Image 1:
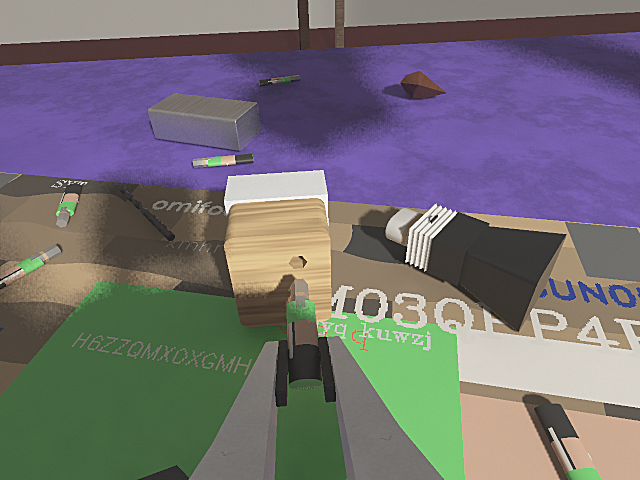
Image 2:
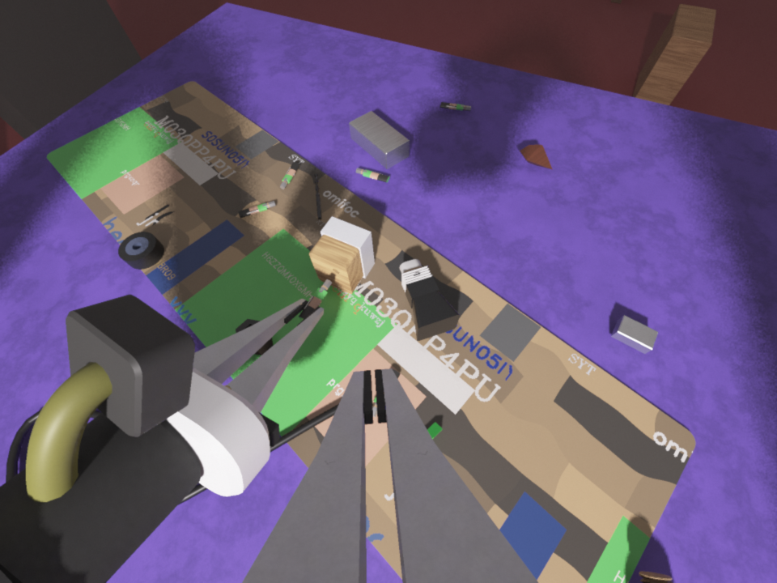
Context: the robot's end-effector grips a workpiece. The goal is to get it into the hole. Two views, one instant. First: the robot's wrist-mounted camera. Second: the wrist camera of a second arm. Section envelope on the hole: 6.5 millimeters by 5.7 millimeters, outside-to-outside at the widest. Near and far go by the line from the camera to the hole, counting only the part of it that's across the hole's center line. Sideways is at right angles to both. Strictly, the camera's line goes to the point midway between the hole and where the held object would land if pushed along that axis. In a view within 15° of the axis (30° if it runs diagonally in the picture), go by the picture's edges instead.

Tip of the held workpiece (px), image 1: (299, 284)
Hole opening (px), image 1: (297, 262)
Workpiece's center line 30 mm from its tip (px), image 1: (304, 361)
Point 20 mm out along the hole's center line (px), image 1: (300, 305)
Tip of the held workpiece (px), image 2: (329, 281)
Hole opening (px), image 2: (336, 271)
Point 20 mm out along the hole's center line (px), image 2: (322, 290)
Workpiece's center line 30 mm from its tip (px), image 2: (308, 311)
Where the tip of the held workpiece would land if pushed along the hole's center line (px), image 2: (336, 271)
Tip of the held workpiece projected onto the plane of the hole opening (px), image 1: (297, 262)
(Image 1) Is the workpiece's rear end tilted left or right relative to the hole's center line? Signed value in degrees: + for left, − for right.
0
